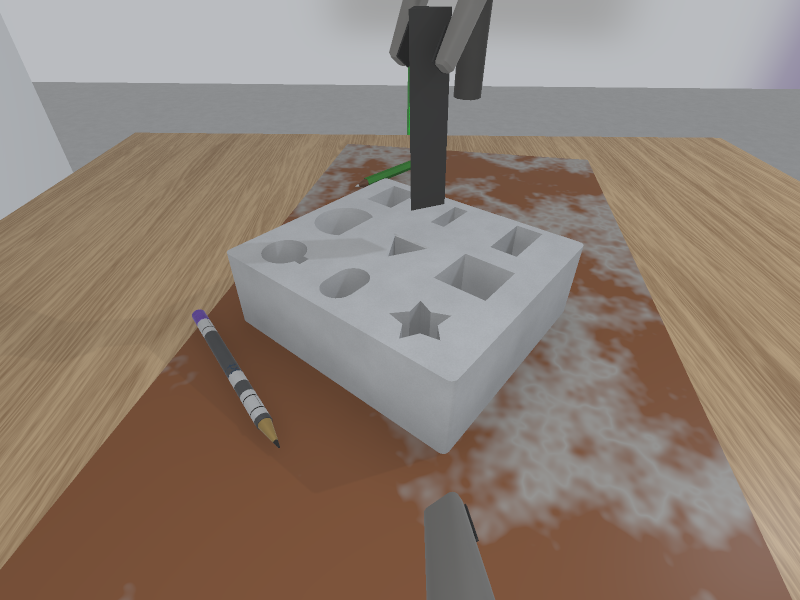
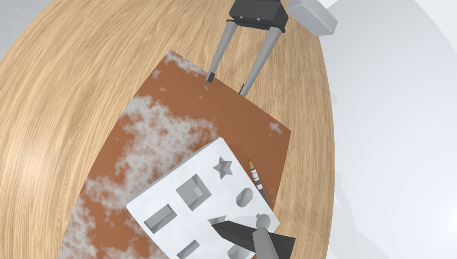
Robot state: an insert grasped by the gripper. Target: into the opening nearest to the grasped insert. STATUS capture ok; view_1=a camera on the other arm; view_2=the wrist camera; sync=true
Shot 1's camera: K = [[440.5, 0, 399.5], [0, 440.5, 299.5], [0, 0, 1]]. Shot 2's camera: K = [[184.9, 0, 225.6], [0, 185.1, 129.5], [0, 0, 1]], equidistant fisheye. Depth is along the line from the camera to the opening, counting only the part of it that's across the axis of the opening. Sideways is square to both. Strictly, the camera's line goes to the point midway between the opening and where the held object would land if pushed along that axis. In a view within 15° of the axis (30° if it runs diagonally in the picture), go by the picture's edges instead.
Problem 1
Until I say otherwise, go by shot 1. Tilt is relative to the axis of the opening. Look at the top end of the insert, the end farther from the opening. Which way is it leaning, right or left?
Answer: Left

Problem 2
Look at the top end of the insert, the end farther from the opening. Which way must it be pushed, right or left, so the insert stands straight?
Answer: Right

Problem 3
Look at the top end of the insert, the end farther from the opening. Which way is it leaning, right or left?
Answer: Left

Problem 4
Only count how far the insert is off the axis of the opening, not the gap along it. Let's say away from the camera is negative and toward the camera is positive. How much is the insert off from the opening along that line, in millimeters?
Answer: -2.3 mm

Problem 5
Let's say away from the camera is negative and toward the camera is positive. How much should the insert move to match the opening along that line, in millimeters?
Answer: +2.3 mm

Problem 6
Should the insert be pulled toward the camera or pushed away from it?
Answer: pulled

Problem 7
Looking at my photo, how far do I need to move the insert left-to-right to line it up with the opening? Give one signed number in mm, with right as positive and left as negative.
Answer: -11.7 mm

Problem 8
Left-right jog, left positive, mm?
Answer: 11.7 mm
